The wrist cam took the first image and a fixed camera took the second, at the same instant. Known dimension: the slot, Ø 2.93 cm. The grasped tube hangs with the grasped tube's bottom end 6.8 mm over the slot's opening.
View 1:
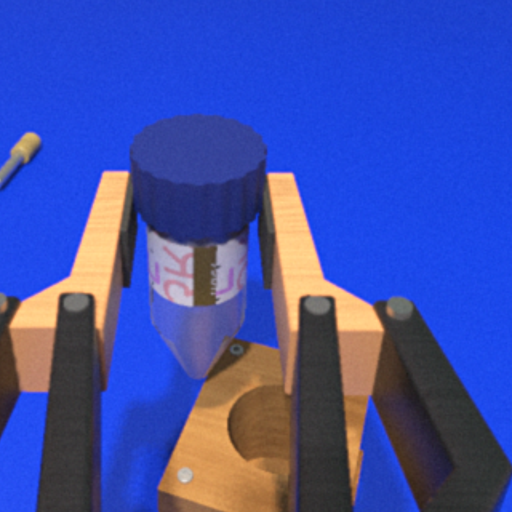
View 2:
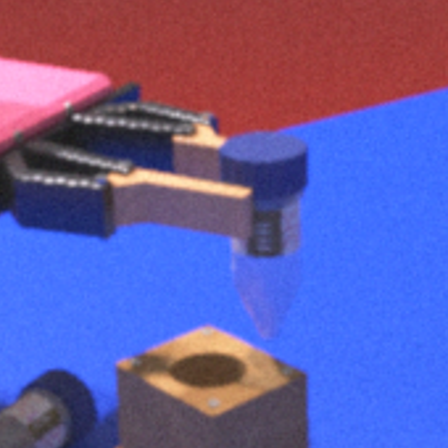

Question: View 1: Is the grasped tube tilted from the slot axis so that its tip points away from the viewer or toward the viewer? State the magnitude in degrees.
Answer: away, 1 deg
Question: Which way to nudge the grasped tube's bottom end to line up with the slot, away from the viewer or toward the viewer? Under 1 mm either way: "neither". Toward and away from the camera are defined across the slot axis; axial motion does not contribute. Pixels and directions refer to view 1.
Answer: toward
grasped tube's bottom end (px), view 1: (197, 370)
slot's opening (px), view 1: (279, 426)
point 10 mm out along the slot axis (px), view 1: (282, 402)
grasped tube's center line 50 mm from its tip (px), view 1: (197, 232)
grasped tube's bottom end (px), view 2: (269, 335)
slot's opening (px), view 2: (208, 369)
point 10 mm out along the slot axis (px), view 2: (207, 345)
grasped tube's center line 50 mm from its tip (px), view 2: (265, 211)
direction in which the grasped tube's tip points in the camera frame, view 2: [0.05, 0.92, 0.38]
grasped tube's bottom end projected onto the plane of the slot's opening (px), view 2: (269, 351)
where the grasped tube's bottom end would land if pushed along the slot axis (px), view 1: (197, 386)
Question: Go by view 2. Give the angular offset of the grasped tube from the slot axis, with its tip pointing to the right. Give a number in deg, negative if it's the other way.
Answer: 0
